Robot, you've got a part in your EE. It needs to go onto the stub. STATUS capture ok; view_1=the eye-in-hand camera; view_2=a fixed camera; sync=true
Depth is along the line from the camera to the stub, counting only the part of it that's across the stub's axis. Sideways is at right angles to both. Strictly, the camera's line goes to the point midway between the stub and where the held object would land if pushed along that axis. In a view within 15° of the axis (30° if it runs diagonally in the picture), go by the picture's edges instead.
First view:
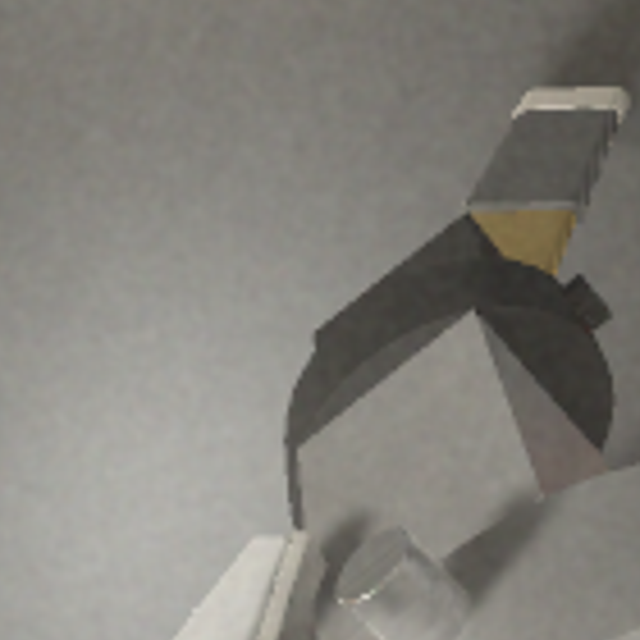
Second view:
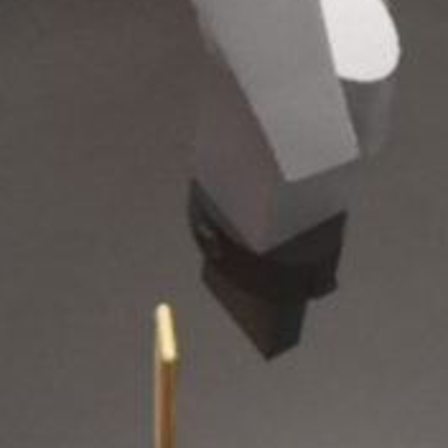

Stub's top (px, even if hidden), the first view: [435, 406]
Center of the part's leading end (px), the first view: [409, 297]
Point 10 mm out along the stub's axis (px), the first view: [416, 450]
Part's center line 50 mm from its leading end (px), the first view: [472, 527]
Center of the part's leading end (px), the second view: [249, 311]
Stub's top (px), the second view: [166, 330]
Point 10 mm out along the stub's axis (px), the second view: [166, 286]
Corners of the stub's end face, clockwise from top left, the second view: [159, 306], [166, 306], [173, 355], [165, 355]
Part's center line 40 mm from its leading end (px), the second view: [271, 179]
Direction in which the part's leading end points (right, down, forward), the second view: [-0.07, 0.60, 0.80]
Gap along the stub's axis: 0.39 cm
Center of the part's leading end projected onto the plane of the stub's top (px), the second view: [248, 328]
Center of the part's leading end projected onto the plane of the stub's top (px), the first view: [418, 282]
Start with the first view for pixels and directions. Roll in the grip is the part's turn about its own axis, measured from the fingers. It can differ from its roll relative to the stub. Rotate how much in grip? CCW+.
-30.6°
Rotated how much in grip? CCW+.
+30.6°
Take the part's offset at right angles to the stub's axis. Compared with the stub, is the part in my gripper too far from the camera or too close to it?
It's too close to the camera.
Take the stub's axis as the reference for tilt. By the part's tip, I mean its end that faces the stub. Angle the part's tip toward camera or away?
toward
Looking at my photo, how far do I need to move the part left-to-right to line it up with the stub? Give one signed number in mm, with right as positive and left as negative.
+7.9 mm
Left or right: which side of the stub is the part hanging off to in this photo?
left
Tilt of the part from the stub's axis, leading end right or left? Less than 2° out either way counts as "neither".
Left
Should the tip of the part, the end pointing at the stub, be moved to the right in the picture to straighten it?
Yes
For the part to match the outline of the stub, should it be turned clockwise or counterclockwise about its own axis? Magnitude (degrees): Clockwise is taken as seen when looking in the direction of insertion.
Clockwise, 30.1°
